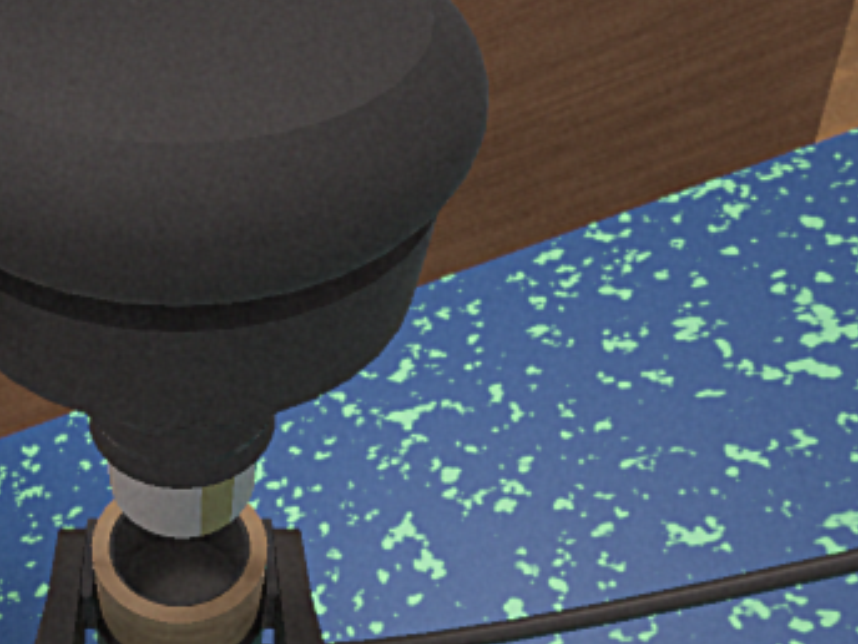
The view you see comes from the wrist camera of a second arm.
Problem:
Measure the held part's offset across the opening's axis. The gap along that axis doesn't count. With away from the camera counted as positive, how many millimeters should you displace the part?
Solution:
-1 mm
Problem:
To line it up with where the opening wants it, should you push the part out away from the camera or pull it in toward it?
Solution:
Pull in
